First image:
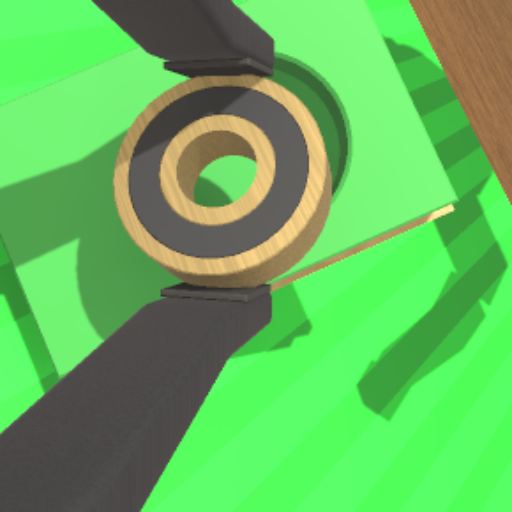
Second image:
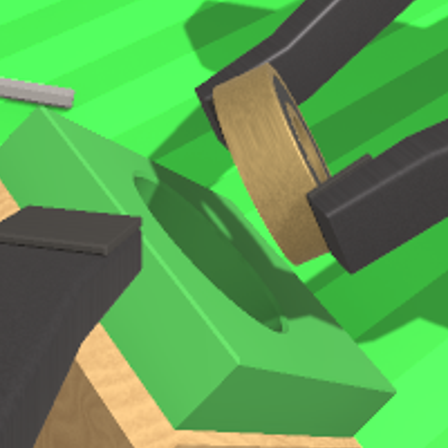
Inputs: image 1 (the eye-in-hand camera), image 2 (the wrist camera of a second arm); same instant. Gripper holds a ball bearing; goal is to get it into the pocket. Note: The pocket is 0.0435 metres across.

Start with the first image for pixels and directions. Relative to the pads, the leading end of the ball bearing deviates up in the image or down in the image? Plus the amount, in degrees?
20° down
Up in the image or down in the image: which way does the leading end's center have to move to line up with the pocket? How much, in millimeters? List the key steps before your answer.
Leading end at [230, 190], pocket at [256, 144]
Gap along the axis ≈ 16.8 mm
Pushed straight in, it lands at [229, 195]
Its miss has a component of 51.7 px down in the image
Scale that way ≈ 4.25 px/mm
Offset = 51.7 / 4.25 = 12.2 mm
So: 12.2 mm up
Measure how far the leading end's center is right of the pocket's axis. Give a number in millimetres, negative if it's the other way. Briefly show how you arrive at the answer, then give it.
Leading end at [230, 190], pocket at [256, 144]
Gap along the axis ≈ 16.8 mm
Pushed straight in, it lands at [229, 195]
Its miss has a component of 26.3 px left
Scale that way ≈ 4.27 px/mm
Offset = 26.3 / 4.27 = 6.2 mm
So: -6.2
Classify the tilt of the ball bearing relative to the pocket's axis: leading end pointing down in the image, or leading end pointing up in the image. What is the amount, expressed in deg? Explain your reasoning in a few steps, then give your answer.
Leading end at [230, 190]
10 mm back along its center line: [219, 173]
If it were straight, that would be at [231, 187]
The difference has a component of 13.8 px up in the image
At about 5.03 px/mm, that's 13.8 / 5.03 = 2.7 mm
Its tail end leans asin(2.7 / 10) = 16° that way, so its leading end points down in the image
So: 16° down
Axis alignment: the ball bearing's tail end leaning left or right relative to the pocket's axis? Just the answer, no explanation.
left
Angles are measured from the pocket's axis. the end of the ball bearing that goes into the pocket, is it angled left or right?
right
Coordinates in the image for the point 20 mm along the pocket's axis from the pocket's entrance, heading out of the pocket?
[260, 131]
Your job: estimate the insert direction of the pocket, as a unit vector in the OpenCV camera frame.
[-0.01, 0.09, 1.00]
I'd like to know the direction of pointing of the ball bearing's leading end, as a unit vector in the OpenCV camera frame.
[0.22, 0.36, 0.91]
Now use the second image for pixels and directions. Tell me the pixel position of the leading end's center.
[256, 173]
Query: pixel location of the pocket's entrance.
[209, 248]
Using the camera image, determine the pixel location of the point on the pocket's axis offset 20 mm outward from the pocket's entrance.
[275, 181]
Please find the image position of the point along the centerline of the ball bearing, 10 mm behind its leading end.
[297, 155]
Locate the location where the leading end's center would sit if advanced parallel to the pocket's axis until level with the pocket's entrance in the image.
[204, 226]
